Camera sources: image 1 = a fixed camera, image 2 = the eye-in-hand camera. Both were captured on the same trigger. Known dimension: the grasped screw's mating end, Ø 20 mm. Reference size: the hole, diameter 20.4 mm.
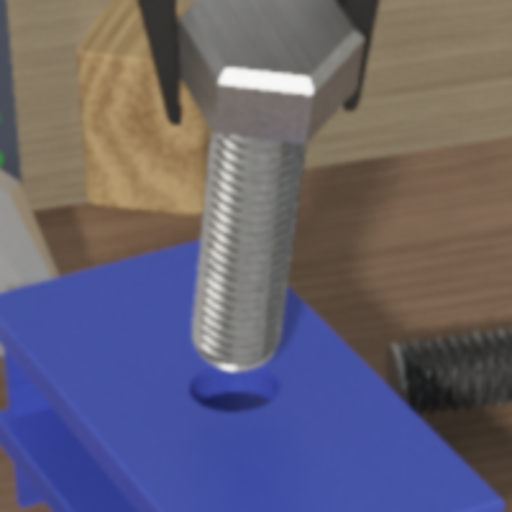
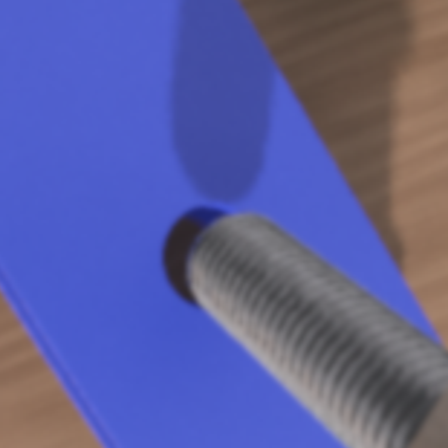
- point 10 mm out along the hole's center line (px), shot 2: (227, 255)
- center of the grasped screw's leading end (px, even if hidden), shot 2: (236, 262)
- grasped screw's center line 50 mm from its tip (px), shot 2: (369, 375)
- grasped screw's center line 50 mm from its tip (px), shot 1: (252, 190)
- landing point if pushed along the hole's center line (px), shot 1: (237, 390)
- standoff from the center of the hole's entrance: 13.6 mm
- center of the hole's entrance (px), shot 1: (234, 387)
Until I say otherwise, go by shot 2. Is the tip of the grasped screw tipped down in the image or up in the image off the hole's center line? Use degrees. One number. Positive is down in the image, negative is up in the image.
-20
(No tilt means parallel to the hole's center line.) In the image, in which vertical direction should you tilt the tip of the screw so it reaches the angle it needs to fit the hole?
Down
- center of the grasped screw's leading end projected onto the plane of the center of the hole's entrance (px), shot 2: (218, 263)
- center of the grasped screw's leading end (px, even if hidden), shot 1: (235, 338)
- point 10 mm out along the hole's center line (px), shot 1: (232, 348)
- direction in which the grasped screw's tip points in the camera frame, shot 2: [-0.50, -0.32, 0.81]
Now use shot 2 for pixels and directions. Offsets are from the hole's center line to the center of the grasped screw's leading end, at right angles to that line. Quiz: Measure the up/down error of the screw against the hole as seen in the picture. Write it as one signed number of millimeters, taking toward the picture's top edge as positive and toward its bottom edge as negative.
-1.3 mm
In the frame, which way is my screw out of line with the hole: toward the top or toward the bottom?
bottom
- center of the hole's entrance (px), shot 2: (214, 257)
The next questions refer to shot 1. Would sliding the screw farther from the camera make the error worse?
No
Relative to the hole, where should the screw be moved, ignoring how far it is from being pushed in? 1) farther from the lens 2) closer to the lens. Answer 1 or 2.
1
